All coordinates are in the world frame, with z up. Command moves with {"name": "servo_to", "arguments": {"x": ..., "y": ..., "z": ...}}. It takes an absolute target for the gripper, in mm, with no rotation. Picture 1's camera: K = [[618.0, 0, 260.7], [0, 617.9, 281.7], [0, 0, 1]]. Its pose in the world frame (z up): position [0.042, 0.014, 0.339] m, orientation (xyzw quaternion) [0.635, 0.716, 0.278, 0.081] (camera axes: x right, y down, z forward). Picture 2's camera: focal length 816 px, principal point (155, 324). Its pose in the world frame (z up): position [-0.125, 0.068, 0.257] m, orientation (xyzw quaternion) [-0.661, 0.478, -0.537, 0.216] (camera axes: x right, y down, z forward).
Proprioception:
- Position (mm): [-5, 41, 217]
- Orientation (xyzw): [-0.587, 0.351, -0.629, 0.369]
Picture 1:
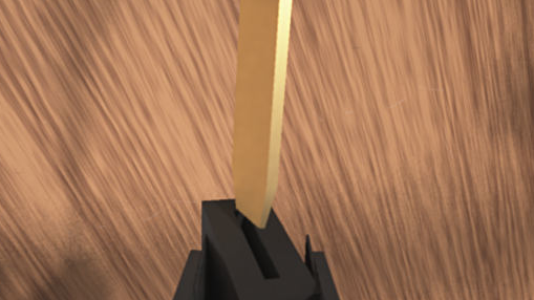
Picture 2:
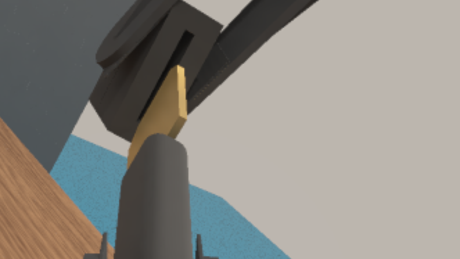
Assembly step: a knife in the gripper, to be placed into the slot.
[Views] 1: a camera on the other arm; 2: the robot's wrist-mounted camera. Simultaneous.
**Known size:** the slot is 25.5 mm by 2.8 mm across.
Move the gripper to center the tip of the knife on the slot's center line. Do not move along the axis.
{"name": "servo_to", "arguments": {"x": -5, "y": 41, "z": 222}}
